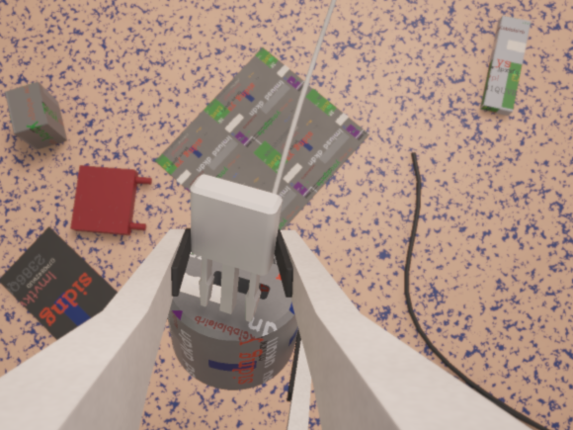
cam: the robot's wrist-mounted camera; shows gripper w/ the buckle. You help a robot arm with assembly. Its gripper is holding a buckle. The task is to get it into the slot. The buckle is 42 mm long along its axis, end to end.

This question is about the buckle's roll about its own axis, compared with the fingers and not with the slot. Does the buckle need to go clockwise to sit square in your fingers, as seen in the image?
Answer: No
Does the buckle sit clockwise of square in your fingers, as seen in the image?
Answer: Yes
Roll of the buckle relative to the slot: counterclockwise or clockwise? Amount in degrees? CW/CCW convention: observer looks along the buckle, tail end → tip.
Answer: 2° clockwise
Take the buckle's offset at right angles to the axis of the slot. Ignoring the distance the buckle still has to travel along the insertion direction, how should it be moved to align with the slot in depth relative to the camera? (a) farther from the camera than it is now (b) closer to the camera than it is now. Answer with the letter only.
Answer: a
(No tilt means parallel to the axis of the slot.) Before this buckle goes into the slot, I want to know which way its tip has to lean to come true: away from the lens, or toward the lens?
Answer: Away from the lens
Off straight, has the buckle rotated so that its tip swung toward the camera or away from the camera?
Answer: Toward the camera
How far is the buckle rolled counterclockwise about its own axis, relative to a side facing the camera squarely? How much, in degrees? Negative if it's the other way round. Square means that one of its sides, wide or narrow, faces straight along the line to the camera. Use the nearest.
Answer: -18
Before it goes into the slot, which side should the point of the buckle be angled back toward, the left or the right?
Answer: It should be angled back toward the right.
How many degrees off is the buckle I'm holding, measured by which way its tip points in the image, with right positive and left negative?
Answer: -2°
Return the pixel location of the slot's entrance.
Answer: (240, 284)
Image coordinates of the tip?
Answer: (228, 308)
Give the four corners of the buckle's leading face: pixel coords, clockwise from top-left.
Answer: (206, 294), (256, 311), (251, 322), (200, 305)
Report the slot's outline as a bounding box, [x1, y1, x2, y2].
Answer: [210, 270, 269, 299]
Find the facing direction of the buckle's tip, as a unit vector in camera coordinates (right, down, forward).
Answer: [-0.05, 0.74, 0.68]
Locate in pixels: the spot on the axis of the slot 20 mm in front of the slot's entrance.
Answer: (241, 244)
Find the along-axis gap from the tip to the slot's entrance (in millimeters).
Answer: 7
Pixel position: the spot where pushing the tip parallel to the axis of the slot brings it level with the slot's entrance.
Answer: (228, 320)
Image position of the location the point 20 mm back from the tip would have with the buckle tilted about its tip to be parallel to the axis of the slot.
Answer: (228, 266)
